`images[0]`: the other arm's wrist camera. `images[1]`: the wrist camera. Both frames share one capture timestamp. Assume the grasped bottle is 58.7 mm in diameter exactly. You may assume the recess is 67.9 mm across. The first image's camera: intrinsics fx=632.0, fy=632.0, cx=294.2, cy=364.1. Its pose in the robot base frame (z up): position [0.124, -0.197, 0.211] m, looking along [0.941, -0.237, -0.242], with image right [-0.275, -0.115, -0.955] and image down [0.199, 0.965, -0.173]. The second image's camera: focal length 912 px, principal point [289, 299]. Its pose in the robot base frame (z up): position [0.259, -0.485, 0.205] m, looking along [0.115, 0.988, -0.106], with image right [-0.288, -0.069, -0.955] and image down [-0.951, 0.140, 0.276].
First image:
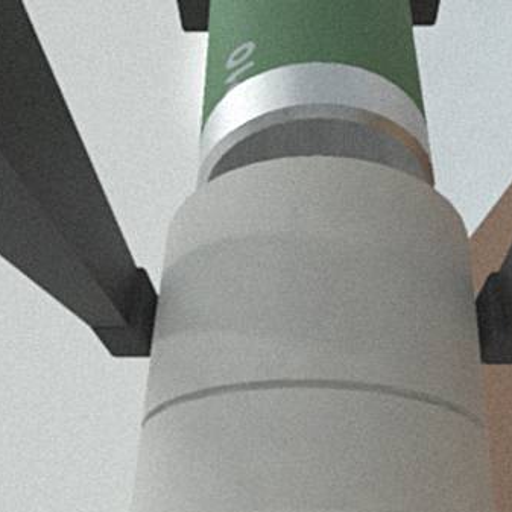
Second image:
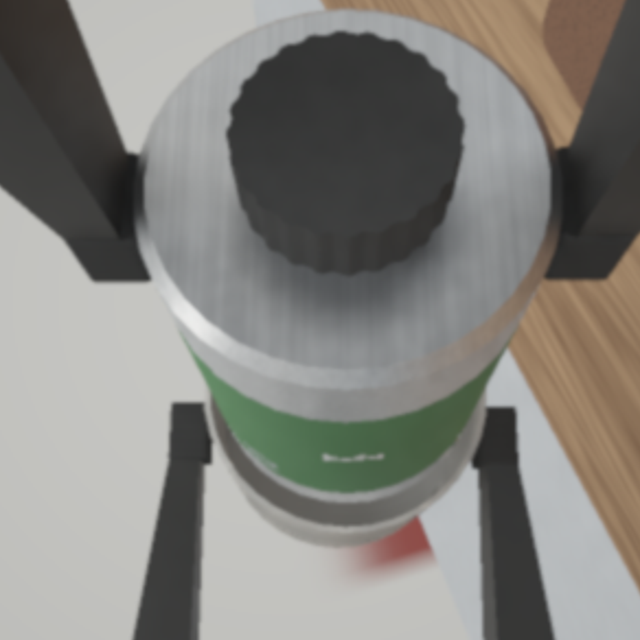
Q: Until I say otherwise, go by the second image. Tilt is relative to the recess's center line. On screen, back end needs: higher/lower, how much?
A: Lower, 2.9°
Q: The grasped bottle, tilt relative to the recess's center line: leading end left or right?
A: right
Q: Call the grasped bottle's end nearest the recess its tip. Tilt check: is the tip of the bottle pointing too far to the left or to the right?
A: right
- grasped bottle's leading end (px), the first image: [315, 206]
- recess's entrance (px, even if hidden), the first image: [316, 260]
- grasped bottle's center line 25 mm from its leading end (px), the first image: [312, 133]
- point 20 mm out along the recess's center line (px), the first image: [317, 193]
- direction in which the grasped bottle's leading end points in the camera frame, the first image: [0.01, 0.89, -0.45]
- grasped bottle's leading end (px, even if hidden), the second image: [345, 377]
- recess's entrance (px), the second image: [344, 388]
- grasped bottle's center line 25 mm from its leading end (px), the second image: [345, 343]
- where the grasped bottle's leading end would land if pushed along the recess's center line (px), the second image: [343, 391]
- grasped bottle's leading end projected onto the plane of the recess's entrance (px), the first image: [314, 258]
